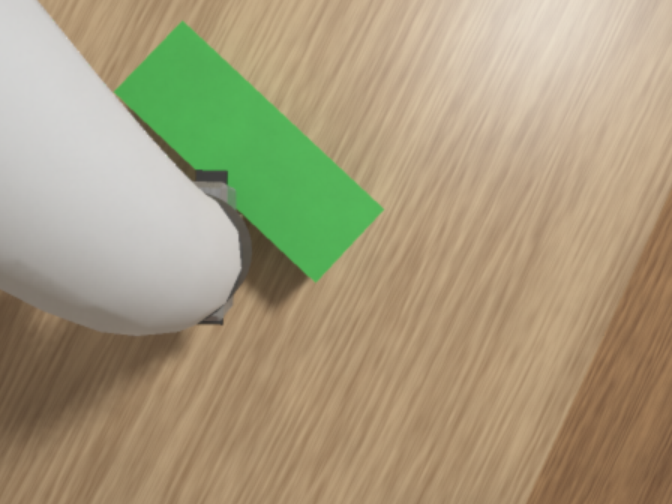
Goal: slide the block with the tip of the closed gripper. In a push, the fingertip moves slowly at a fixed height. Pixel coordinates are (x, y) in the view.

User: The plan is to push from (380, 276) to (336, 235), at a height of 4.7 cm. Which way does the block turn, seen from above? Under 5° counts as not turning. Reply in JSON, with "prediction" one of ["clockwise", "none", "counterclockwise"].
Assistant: {"prediction": "none"}
